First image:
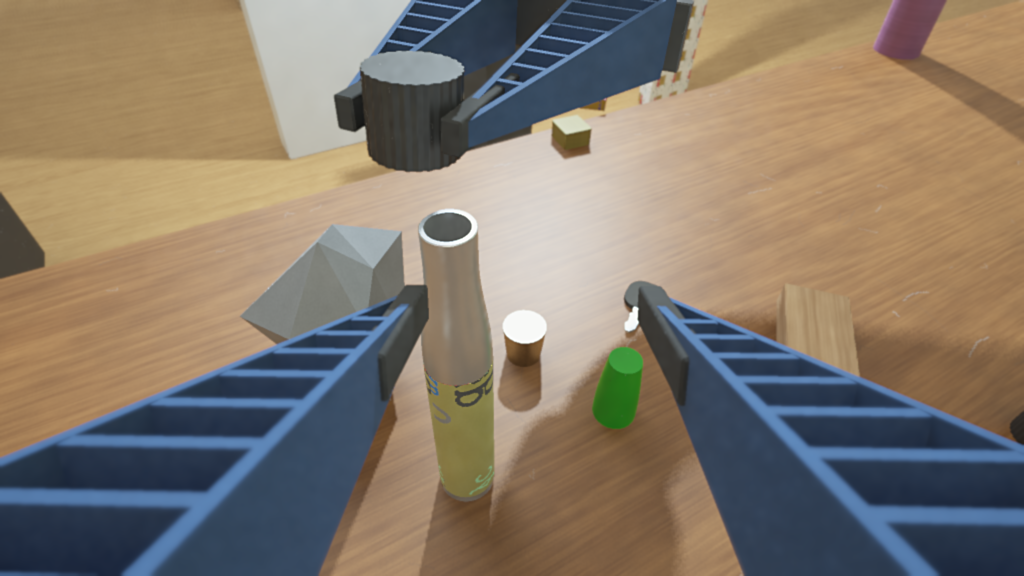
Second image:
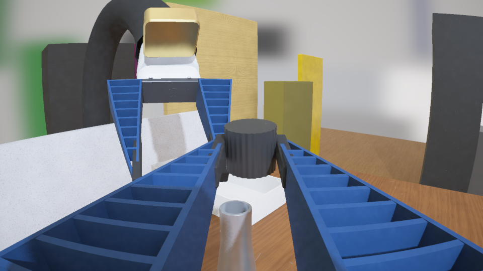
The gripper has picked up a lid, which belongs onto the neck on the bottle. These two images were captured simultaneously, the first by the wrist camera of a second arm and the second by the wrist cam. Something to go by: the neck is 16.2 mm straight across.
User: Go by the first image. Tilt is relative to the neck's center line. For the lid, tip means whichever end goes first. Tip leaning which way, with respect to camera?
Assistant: Toward the camera.
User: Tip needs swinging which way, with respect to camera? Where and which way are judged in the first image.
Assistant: Away from the camera.
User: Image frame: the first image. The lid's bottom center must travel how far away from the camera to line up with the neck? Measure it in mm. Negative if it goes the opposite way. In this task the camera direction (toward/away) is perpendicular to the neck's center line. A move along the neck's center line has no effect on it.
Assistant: -3.9
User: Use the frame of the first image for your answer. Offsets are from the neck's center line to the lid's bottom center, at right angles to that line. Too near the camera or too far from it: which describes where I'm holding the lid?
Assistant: Too far from it.
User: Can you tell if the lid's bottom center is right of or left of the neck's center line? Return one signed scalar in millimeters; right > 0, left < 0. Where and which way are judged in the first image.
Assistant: -6.3
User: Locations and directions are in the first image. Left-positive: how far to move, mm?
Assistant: -6.3 mm
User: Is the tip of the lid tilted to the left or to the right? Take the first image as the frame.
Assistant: The tip is tilted to the left.
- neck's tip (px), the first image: [447, 226]
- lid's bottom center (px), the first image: [415, 150]
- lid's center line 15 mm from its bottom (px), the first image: [413, 89]
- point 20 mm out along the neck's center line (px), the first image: [442, 161]
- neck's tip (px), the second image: [235, 207]
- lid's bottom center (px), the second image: [251, 167]
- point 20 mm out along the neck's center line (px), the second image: [235, 169]
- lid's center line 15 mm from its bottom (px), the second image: [250, 136]
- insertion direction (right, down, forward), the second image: [0.00, 0.98, 0.22]
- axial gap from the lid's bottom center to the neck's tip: 21.2 mm
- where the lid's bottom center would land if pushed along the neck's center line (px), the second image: [250, 207]
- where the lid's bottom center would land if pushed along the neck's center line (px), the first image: [423, 219]
